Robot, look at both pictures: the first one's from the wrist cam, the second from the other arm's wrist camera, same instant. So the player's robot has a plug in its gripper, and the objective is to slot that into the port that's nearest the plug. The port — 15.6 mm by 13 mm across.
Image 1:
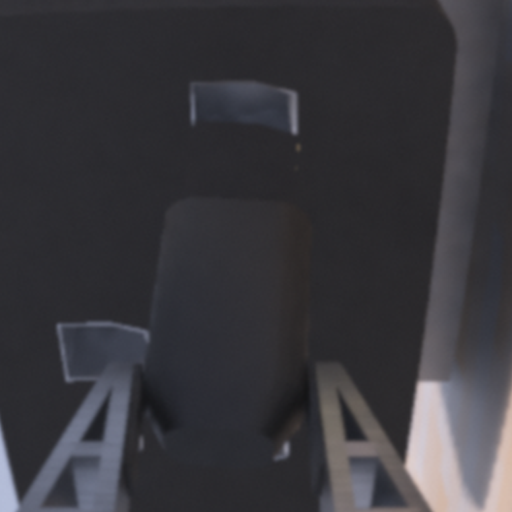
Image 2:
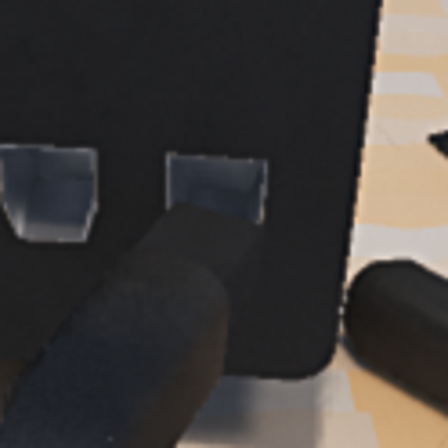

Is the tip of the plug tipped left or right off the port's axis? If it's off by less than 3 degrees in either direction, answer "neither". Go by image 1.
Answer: right

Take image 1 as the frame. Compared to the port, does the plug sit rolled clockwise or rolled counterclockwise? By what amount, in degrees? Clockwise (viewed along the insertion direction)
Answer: 1.1 degrees clockwise

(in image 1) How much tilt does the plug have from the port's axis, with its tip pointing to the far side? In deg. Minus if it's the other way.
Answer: -18.1

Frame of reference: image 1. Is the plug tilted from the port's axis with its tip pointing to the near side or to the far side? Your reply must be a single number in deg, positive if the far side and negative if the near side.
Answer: -18.1

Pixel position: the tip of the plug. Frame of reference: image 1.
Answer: (245, 150)

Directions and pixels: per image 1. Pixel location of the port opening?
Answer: (244, 120)

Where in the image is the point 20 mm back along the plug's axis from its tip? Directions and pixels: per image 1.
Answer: (236, 259)

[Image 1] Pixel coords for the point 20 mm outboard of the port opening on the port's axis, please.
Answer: (246, 185)

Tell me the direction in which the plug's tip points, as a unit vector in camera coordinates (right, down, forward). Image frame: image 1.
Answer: [0.08, -0.83, 0.55]

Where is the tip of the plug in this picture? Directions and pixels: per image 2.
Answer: (216, 259)

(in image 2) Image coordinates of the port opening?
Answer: (214, 205)

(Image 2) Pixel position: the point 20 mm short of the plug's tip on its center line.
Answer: (154, 341)

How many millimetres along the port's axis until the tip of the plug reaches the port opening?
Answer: 12.0 mm

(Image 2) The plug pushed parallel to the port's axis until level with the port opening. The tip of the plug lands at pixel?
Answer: (222, 206)

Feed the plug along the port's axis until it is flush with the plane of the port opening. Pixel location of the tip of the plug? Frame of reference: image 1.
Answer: (244, 114)

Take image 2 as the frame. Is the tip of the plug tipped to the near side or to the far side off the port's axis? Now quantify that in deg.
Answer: 4.0 degrees to the far side
